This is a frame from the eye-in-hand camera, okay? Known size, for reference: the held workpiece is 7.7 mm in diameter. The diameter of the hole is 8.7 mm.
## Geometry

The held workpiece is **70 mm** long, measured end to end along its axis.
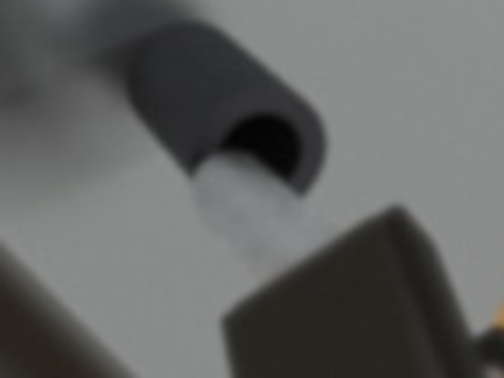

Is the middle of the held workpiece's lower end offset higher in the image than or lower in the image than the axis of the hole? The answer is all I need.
lower
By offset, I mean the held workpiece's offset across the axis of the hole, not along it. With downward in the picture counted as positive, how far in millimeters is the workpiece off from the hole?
+2.3 mm
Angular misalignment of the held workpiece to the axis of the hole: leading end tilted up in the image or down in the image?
down
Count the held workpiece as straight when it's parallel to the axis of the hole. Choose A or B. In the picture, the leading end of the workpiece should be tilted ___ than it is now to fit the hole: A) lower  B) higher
B
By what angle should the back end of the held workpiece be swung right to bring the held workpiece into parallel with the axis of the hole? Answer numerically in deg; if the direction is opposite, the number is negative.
3
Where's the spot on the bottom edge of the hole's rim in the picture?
[257, 195]
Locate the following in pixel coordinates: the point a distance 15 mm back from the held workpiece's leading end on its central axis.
[273, 233]
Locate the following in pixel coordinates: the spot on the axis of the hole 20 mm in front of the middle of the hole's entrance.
[336, 229]
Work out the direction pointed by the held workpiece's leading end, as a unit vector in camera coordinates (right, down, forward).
[-0.12, -0.26, 0.96]
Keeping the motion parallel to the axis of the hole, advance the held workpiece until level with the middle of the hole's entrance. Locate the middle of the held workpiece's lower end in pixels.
[217, 178]
